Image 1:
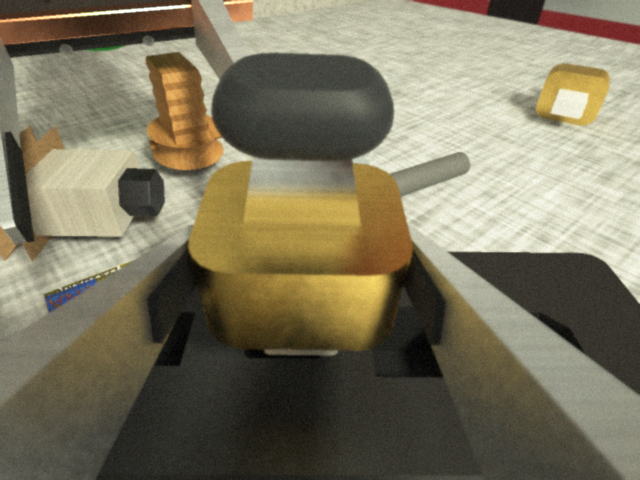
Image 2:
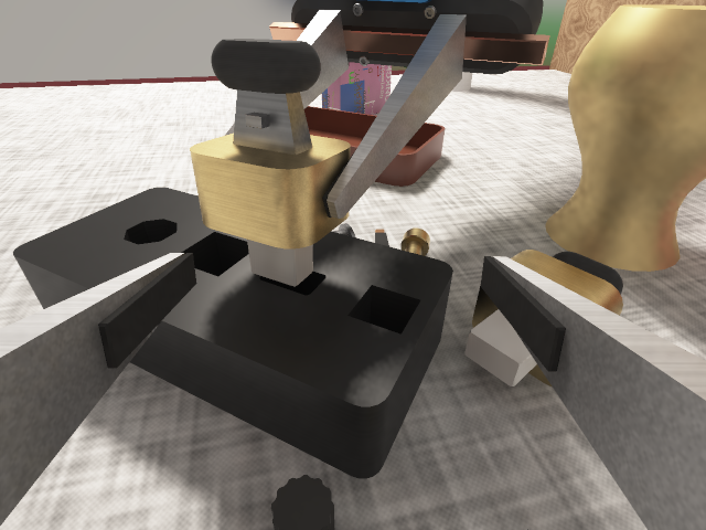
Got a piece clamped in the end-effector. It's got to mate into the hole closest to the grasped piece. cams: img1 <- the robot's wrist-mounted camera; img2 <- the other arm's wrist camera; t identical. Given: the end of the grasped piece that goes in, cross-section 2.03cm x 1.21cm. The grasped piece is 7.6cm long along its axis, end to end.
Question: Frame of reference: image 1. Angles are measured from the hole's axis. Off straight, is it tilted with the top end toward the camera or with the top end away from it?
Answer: Top toward
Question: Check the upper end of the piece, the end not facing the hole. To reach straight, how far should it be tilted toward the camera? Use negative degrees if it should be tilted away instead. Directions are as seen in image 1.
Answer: -4°
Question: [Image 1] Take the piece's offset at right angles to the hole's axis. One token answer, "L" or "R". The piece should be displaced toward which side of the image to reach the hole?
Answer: L
